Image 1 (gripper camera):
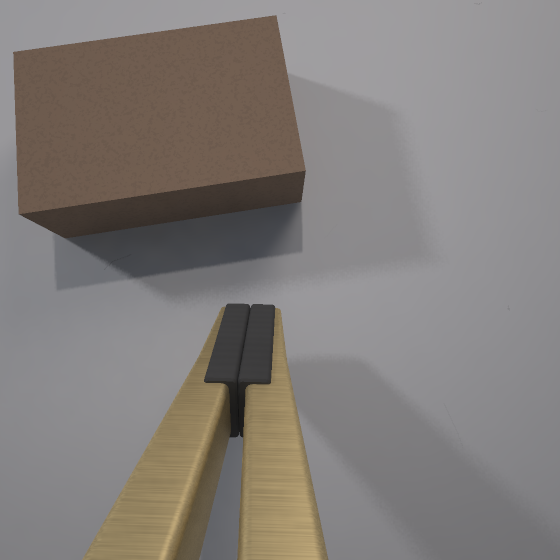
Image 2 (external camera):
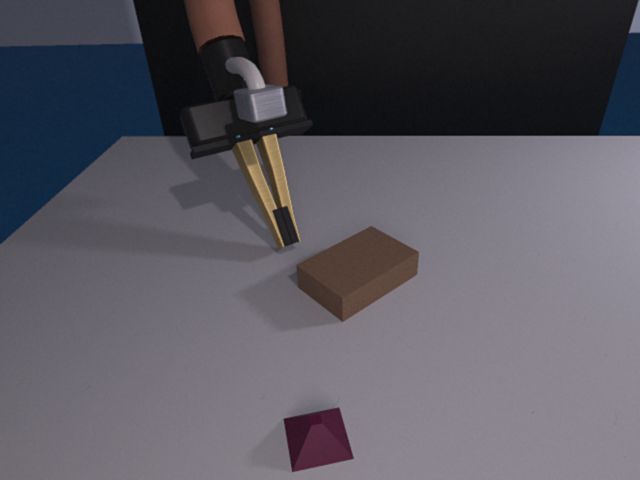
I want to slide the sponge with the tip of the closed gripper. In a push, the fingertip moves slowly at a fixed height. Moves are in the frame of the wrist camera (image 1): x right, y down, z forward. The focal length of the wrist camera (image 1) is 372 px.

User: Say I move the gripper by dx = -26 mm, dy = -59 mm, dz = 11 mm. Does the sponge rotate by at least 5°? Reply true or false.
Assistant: false
